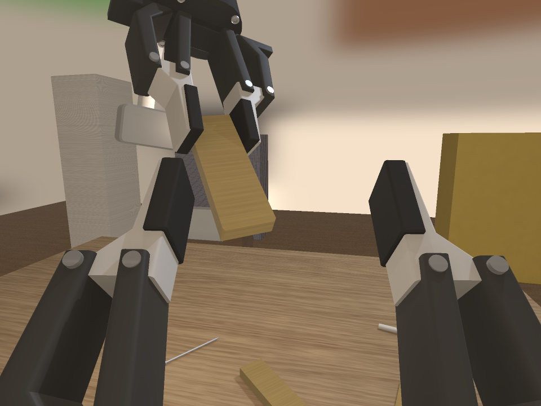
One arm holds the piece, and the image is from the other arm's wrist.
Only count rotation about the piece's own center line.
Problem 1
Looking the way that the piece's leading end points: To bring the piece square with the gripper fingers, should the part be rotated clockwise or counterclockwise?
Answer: counterclockwise
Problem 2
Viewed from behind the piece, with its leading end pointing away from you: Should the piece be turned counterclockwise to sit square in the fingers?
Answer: yes
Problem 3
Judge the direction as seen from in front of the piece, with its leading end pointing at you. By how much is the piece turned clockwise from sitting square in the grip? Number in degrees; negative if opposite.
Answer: -18
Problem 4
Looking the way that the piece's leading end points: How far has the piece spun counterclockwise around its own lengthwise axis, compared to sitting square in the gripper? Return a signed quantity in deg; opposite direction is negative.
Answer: -18
